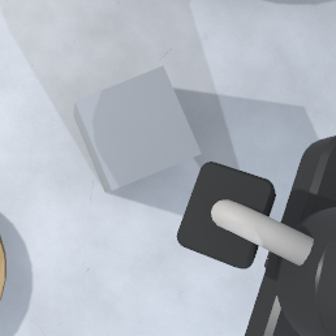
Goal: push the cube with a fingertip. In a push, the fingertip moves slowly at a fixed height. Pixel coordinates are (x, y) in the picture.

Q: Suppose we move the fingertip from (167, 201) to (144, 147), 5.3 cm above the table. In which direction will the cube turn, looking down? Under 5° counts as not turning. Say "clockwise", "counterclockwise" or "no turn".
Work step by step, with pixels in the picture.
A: In the picture, it goes mostly up.
The center of mass is at (132, 133). Projected to the push's height, it's at (136, 128).
The push's line passes through the center of mass.
Pushing up, through the center of mass, slides it with almost no turn.
Answer: no turn
